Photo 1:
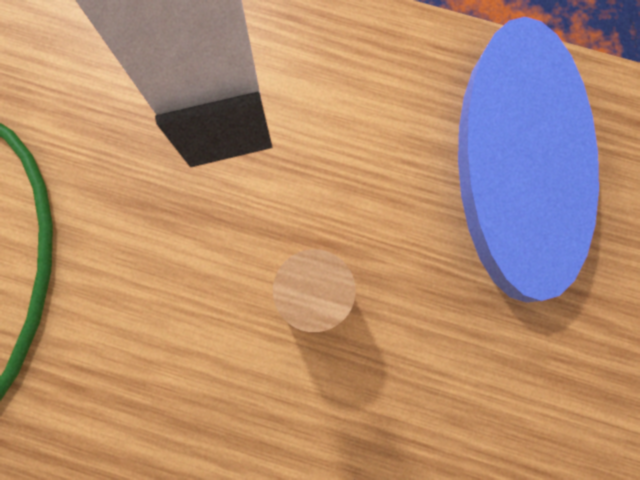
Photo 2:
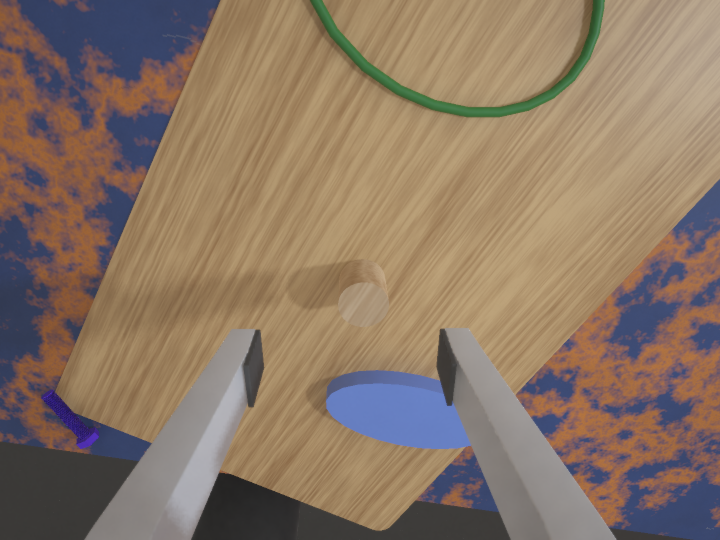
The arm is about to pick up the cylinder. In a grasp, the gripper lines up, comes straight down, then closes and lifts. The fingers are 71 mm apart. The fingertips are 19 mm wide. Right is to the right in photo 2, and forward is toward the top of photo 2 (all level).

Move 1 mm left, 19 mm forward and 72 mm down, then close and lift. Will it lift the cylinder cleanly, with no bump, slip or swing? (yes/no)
no

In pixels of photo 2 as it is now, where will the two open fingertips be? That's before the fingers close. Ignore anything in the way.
(280, 238) and (414, 238)
